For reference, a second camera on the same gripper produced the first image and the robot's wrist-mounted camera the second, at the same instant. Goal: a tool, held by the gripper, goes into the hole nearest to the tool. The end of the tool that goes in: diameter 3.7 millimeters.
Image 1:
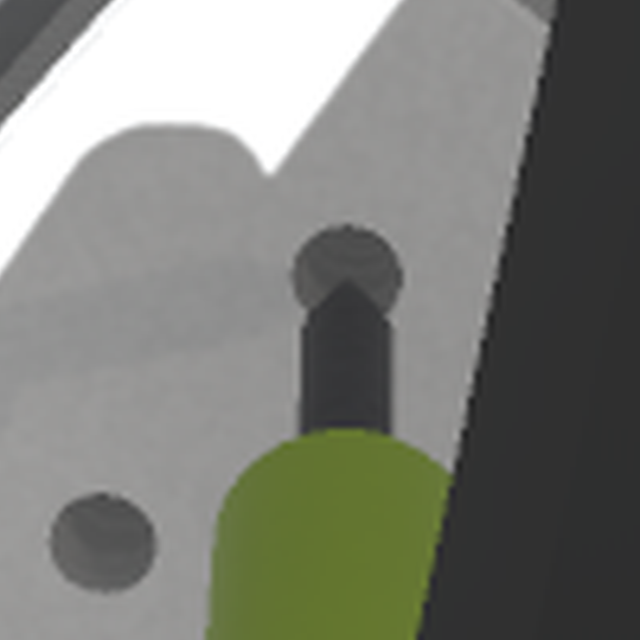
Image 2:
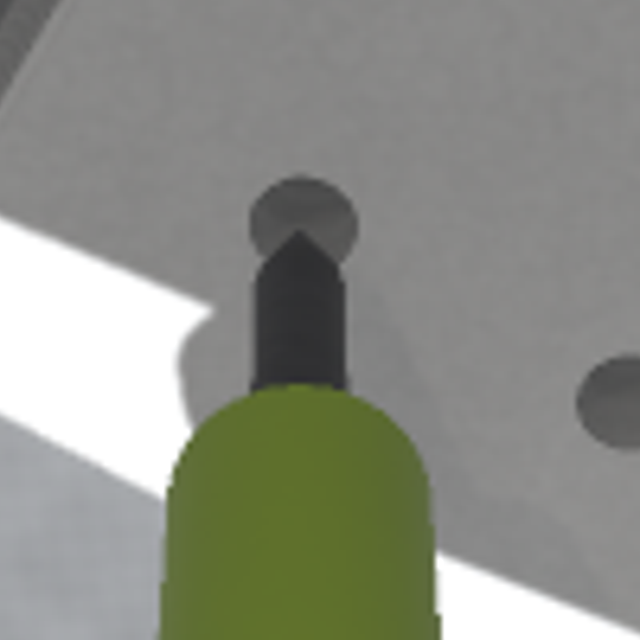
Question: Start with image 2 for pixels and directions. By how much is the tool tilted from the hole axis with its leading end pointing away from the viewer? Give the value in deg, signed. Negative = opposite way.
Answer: 4
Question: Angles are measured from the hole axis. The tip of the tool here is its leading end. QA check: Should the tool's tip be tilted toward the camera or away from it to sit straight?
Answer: The tip should be tilted 4° toward the camera.
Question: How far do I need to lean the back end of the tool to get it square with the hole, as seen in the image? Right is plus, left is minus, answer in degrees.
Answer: -3°
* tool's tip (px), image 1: (347, 283)
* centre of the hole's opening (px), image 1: (347, 278)
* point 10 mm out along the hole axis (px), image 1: (334, 358)
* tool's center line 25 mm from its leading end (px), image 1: (345, 550)
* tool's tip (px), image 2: (299, 236)
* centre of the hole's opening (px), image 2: (303, 226)
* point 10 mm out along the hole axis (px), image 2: (289, 336)
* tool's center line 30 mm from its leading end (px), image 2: (299, 569)
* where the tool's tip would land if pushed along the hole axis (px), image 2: (300, 225)
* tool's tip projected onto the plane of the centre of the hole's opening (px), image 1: (348, 275)
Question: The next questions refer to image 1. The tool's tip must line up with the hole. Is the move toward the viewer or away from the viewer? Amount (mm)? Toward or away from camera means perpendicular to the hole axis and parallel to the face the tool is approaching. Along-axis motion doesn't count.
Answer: 0 mm
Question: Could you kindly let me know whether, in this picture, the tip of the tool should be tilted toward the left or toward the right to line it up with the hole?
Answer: The tip should be tilted toward the right.
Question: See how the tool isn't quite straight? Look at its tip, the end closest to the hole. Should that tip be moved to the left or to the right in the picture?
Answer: Right
